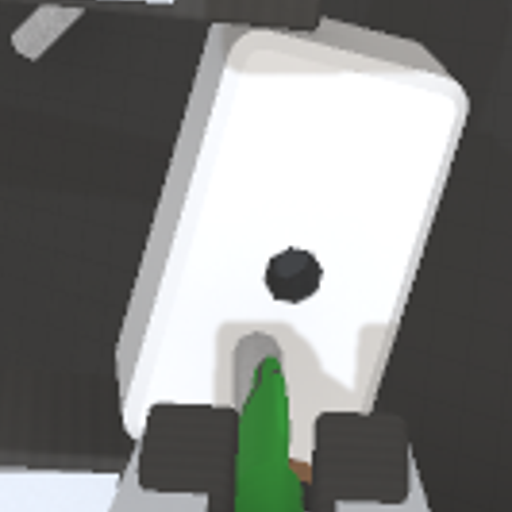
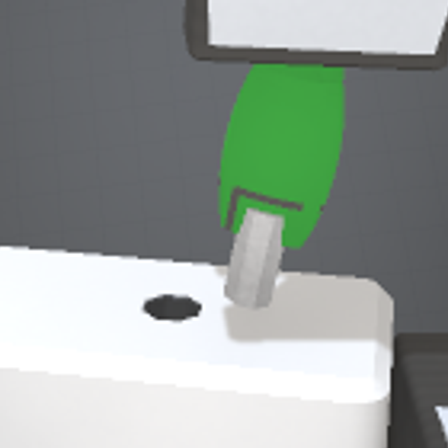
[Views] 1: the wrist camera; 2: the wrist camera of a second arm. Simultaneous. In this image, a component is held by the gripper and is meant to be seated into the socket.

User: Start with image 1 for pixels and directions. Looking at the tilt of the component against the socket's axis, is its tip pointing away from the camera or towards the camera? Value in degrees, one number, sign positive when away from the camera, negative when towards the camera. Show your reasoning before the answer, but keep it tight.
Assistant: Tip at (257, 351)
20 mm back along its center line: (264, 480)
If it were straight, that would be at (286, 447)
The difference has a component of 25.7 px away from the camera
At about 10.87 px/mm, that's 25.7 / 10.87 = 2.4 mm
Its rear end leans asin(2.4 / 20) = 7° that way, so its tip points towards the camera
=> -7

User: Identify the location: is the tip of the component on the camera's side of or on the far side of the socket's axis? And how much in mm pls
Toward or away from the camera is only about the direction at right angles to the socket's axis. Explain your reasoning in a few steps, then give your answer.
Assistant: Image 1: tip at (257, 351), socket at (293, 275)
Image 2: tip at (247, 296), socket at (172, 307)
Let g be the gap along the axis, d the offset away from image 1's camera, and s the offset to the right in image 1
s ≈ -5.6 mm
In image 1 it looks 5.3 mm out along the axis: 0.38 g + 0.92 d + 0.04 s = 5.3
In image 2 it looks 1.2 mm out along the axis: 0.9 g + 0.19 d + 0.39 s = 1.2
Solving: g = 2.7 mm, d = 4.9 mm
=> Far side, 4.9 mm

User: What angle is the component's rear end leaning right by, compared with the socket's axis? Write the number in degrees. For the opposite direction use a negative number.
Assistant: -8
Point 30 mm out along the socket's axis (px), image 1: (347, 411)
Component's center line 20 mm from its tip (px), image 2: (293, 96)
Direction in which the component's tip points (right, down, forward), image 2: [-0.18, 0.93, 0.32]
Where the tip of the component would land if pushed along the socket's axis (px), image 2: (246, 323)
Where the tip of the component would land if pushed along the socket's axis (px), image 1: (253, 340)

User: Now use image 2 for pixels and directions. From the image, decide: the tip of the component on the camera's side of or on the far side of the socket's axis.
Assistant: Camera's side
